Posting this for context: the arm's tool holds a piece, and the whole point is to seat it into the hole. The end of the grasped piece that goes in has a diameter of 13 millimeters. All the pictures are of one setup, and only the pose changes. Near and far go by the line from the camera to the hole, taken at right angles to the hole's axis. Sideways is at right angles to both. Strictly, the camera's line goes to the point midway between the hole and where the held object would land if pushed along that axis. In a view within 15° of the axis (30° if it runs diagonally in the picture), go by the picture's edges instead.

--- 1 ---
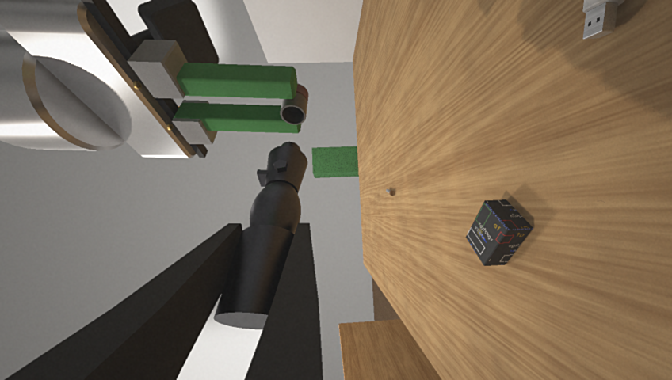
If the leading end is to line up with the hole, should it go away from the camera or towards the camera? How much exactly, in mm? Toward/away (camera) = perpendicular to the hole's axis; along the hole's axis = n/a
6.7 mm towards
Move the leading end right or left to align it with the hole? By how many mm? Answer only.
1.8 mm left
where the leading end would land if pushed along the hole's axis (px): [294, 123]
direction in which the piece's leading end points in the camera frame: [0.01, -0.75, 0.66]

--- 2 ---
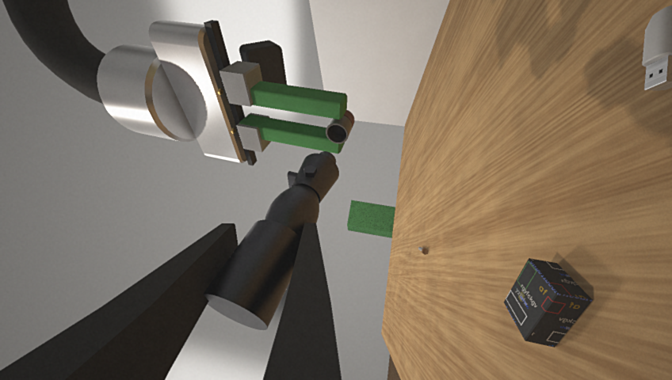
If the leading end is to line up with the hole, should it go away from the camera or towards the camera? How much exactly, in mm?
0.6 mm towards
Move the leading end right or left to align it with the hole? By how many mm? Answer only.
1.8 mm left
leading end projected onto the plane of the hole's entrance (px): [338, 135]
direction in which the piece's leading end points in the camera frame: [0.31, -0.65, 0.69]

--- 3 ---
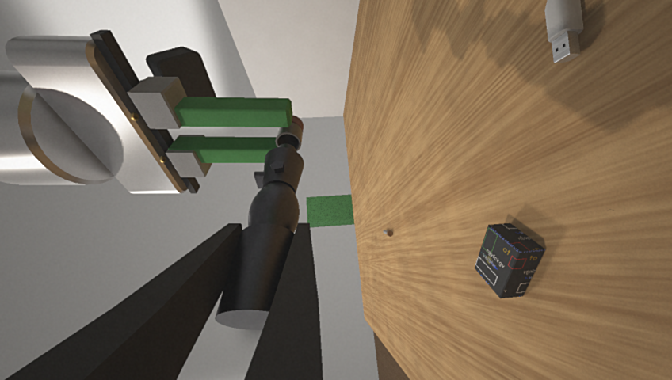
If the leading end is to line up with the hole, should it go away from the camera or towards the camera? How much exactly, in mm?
0.0 mm
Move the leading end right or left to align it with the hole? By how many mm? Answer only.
0.0 mm
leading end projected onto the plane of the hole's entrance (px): [288, 143]
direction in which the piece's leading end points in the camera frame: [-0.02, -0.73, 0.68]

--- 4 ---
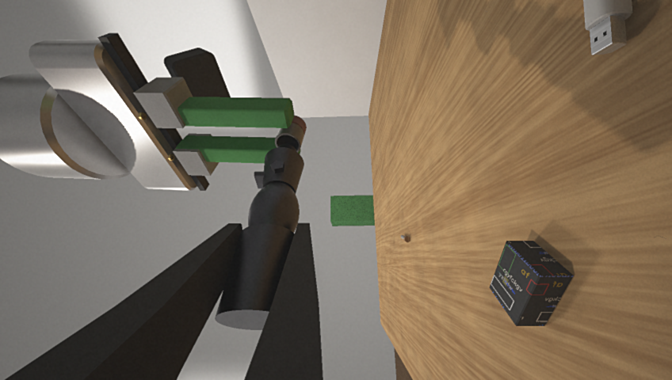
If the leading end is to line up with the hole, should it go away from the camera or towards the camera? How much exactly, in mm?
1.9 mm towards
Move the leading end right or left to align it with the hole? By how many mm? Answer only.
1.0 mm left
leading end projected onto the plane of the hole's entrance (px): [288, 147]
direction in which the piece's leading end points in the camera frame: [-0.02, -0.73, 0.68]

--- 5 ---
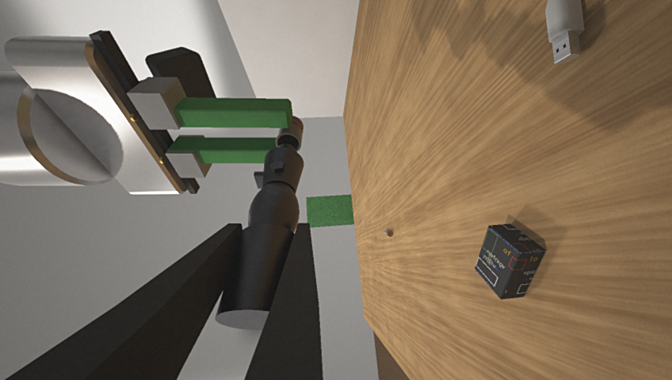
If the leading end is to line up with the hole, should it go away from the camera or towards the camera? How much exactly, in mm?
0.1 mm away
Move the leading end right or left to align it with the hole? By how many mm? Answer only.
0.1 mm right
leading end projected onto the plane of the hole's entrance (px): [288, 143]
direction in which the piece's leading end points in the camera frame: [-0.03, -0.73, 0.68]

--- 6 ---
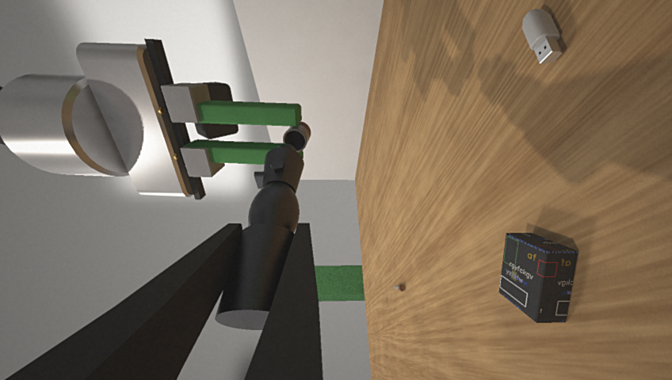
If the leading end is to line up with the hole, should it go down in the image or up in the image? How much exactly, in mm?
1.6 mm up
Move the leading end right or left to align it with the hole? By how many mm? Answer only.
1.9 mm right
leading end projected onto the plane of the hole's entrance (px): [292, 143]
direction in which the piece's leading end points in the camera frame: [-0.02, -0.73, 0.68]

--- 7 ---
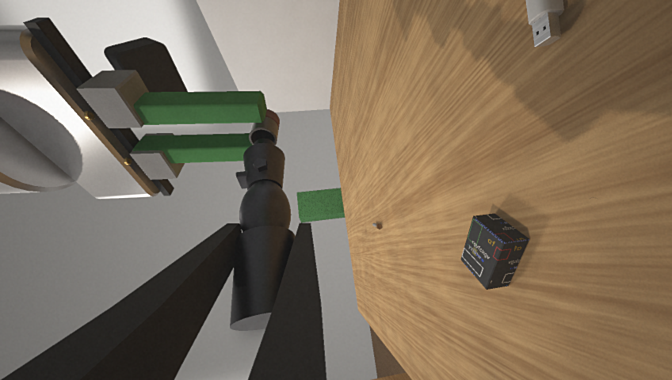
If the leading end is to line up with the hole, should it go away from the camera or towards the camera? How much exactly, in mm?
1.1 mm towards
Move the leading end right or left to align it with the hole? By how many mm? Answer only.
1.5 mm left
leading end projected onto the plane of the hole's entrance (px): [265, 141]
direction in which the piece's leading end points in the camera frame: [-0.20, -0.77, 0.60]

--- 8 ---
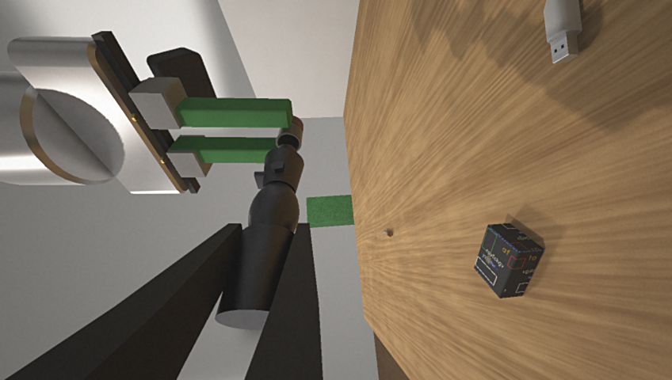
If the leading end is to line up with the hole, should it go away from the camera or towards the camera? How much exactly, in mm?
0.4 mm away
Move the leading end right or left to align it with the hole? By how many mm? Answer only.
0.1 mm right
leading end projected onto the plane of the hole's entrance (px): [288, 143]
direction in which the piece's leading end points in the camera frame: [-0.02, -0.73, 0.68]
